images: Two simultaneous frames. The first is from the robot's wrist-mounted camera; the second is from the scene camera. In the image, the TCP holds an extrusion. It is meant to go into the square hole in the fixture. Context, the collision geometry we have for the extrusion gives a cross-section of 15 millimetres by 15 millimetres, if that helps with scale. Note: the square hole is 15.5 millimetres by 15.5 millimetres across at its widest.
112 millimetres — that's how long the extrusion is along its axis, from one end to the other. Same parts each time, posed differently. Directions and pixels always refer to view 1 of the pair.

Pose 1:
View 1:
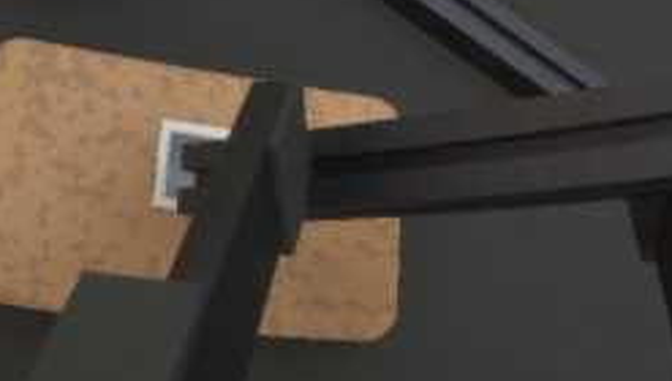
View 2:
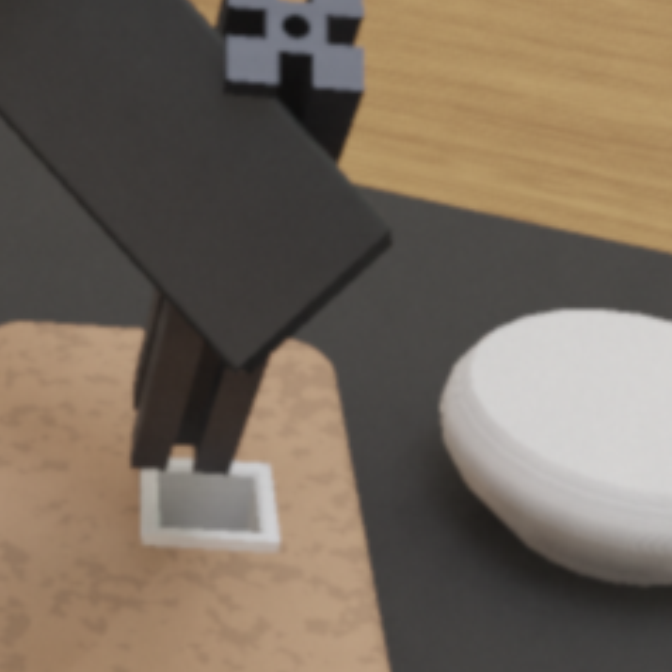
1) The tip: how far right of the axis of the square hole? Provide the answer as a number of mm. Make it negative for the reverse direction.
0

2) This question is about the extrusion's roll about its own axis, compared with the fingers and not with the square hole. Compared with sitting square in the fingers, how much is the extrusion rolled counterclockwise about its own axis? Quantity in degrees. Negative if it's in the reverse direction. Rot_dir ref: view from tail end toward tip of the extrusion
0.8

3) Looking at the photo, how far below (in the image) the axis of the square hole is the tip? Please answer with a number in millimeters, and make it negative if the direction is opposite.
6

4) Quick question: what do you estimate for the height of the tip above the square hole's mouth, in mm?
13 mm

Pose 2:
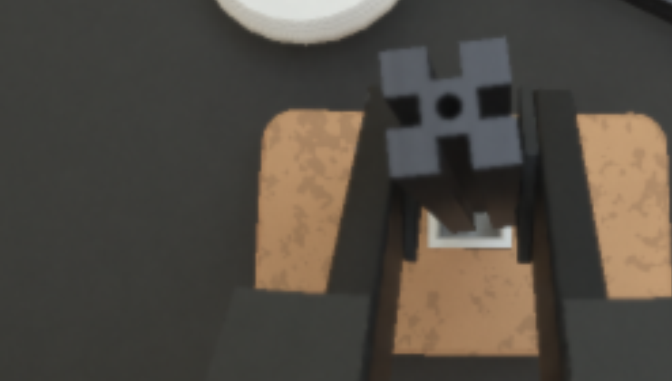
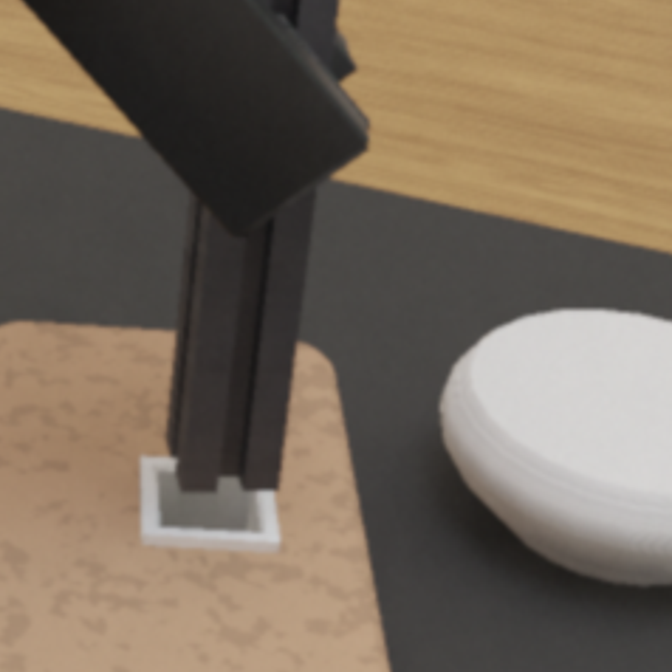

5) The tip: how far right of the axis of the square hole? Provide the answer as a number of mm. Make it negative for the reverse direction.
2

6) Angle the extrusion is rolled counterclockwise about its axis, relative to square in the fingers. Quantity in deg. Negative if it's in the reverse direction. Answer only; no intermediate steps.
7.4

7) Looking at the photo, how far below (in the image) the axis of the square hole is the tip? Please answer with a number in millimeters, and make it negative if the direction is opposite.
-1

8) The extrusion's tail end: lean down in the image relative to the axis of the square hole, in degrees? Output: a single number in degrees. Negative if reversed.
0.5

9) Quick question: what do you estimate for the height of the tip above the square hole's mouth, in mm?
8 mm

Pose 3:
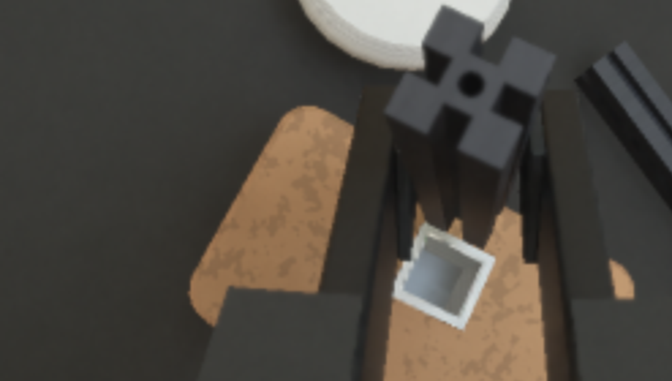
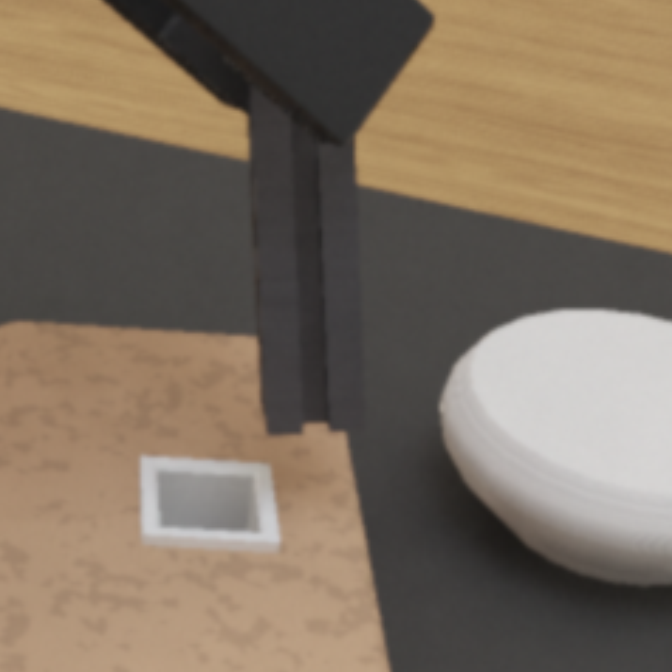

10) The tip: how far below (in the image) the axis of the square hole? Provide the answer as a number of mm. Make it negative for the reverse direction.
-12

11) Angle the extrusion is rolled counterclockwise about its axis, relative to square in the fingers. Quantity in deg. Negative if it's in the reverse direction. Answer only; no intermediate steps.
-24.9

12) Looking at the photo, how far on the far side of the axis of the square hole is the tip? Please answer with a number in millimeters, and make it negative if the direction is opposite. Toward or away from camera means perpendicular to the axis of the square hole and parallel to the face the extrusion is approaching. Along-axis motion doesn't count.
9

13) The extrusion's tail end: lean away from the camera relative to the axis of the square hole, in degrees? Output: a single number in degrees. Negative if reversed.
-14.7

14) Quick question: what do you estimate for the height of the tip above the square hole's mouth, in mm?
14 mm

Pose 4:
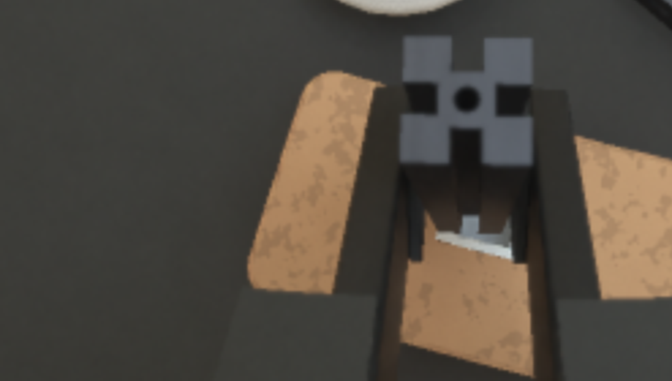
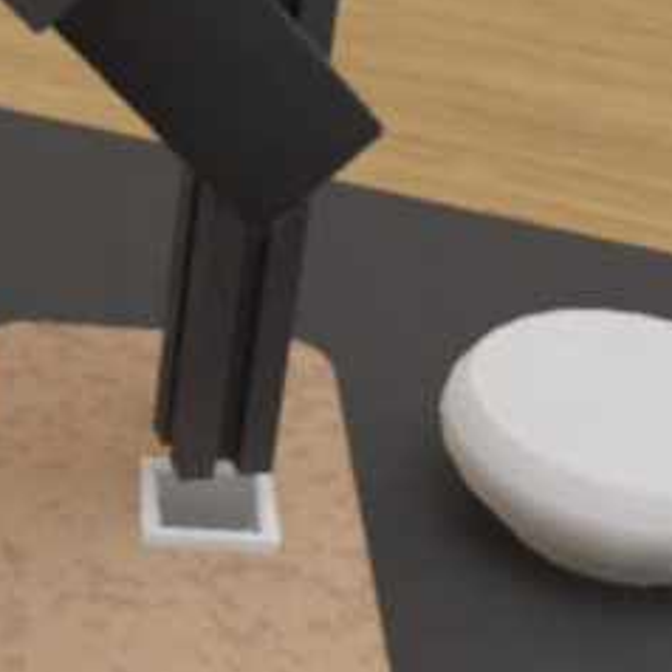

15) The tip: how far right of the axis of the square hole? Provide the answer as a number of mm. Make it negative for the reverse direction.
-4

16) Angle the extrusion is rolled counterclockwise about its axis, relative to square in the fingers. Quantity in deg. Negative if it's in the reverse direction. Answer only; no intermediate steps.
0.0

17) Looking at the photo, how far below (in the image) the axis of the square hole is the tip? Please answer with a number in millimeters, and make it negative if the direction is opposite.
-1

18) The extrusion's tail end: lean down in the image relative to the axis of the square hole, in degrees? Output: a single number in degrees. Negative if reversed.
0.0

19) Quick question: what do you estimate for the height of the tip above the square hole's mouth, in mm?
6 mm
